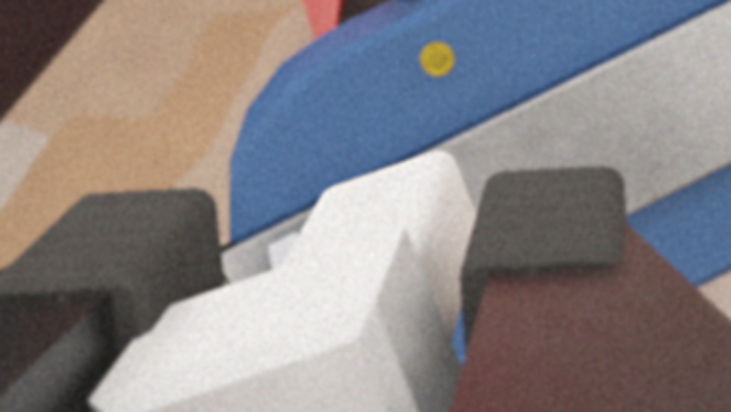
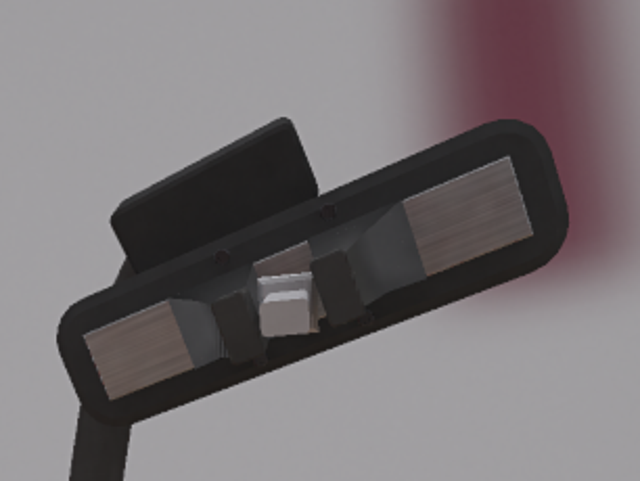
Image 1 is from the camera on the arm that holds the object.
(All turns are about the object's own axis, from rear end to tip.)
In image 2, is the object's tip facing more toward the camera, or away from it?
Toward
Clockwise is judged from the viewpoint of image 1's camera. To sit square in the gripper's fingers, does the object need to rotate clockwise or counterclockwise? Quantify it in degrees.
16.5 degrees clockwise
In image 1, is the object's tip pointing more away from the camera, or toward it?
Away
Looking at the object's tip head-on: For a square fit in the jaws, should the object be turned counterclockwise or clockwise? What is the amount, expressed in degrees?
16.5 degrees counterclockwise
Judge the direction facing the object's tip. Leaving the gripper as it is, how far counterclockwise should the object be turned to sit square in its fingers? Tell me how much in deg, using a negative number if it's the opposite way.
16.5
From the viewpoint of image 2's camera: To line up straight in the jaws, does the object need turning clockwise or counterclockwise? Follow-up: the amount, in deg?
16.5 degrees counterclockwise
